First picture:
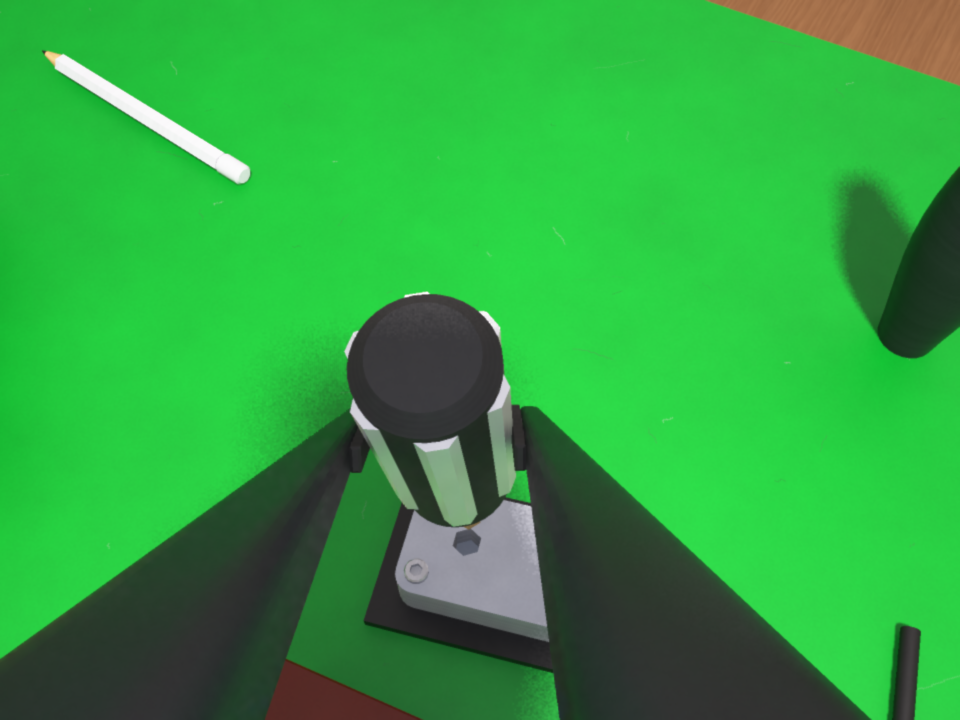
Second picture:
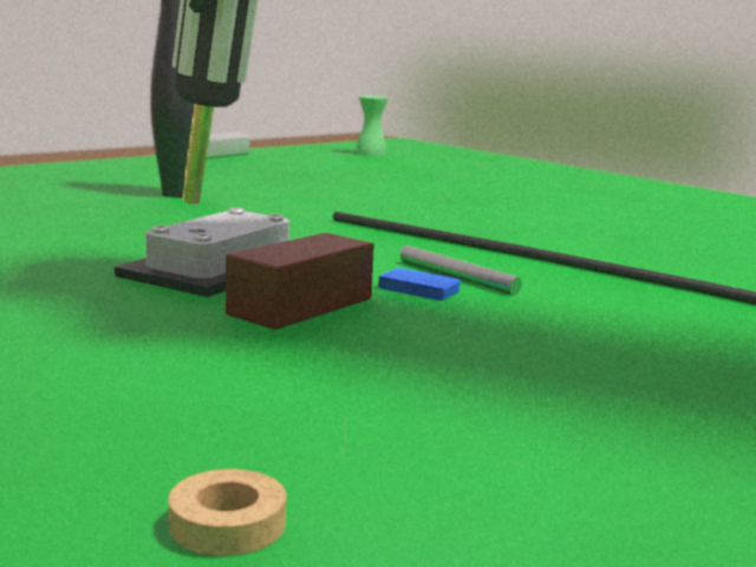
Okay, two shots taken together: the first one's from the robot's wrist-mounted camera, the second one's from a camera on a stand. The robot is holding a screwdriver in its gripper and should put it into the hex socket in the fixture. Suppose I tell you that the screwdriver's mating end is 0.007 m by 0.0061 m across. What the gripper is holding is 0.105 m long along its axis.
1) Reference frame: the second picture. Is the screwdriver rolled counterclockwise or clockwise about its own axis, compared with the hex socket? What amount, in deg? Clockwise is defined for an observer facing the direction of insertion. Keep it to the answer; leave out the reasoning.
Counterclockwise, 15°
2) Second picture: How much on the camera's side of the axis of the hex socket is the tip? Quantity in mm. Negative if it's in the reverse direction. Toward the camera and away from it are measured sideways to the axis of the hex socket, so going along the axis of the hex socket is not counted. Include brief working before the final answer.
The second picture: tip at (191, 202), hex socket at (196, 230)
The first picture: tip at (468, 516), hex socket at (466, 542)
Let g be the gap along the axis, d the offset away from the second picture's camera, and s the offset to the right in the second picture
s ≈ -2.2 mm
In the second picture it looks 10.9 mm out along the axis: 0.98 g + 0.22 d = 10.9
In the first picture it looks 0.8 mm across the axis (right is positive): 0.93 d + 0.37 s = 0.8
Solving: g = 10.7 mm, d = 1.7 mm
Answer: -1.7
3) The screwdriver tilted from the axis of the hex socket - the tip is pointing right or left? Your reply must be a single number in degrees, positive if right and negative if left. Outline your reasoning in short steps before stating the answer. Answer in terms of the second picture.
Tip at (191, 202)
50 mm back along its center line: (209, 70)
If it were straight, that would be at (190, 66)
The difference has a component of 18.7 px right
At about 2.82 px/mm, that's 18.7 / 2.82 = 6.6 mm
Its rear end leans asin(6.6 / 50) = 8° that way, so its tip points left
Answer: -8
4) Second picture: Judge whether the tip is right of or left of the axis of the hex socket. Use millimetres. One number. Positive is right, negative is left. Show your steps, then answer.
Tip at (191, 202), hex socket at (196, 230)
Gap along the axis ≈ 10.7 mm
Pushed straight in, it lands at (191, 229)
Its miss has a component of 5.9 px left
Scale that way ≈ 2.68 px/mm
Offset = 5.9 / 2.68 = 2.2 mm
Answer: -2.2
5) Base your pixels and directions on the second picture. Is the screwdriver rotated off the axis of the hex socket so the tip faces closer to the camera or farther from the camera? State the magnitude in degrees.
Farther, 7°
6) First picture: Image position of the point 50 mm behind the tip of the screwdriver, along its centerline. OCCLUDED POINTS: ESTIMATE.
(452, 460)
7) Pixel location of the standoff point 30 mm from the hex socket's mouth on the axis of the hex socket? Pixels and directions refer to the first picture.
(464, 495)
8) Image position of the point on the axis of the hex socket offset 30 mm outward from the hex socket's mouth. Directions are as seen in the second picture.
(196, 151)
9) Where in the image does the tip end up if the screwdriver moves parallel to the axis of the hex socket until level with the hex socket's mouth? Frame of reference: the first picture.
(469, 532)
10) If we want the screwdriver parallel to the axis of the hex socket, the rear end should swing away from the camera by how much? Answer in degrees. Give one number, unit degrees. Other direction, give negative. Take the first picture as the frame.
10
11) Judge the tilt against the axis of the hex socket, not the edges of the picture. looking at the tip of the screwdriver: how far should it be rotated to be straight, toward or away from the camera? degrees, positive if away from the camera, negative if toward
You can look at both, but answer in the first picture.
-10°
